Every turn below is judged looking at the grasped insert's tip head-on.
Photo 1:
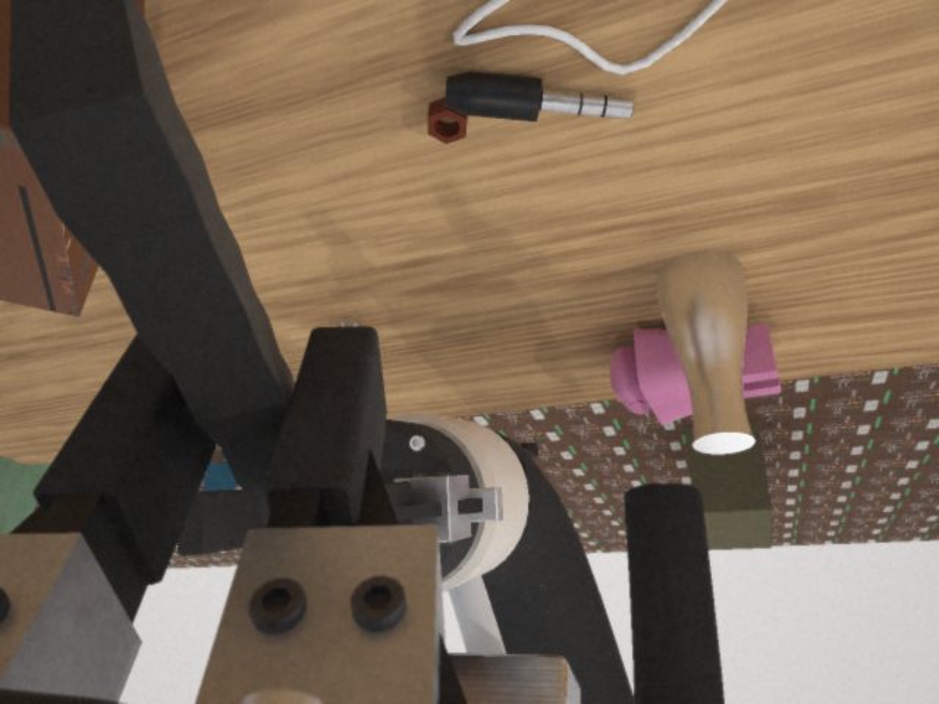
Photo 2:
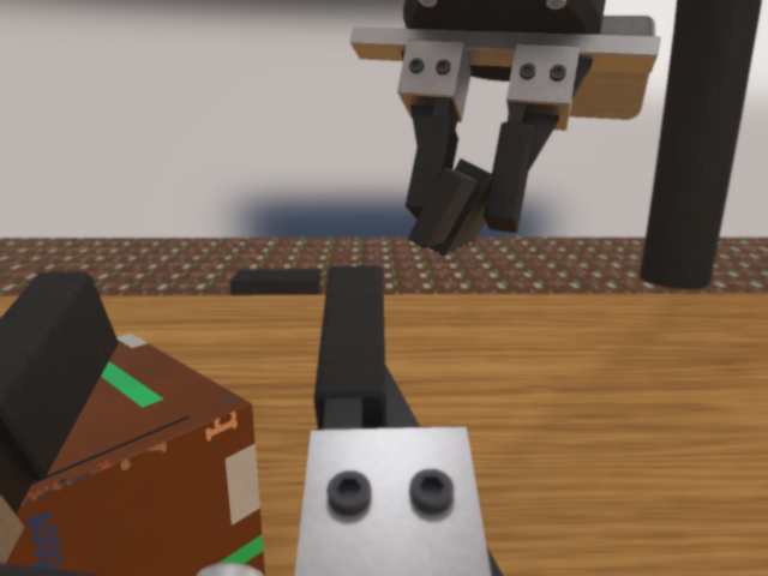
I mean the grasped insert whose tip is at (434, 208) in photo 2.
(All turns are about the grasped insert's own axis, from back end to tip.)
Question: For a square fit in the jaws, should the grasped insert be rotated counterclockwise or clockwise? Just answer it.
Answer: counterclockwise
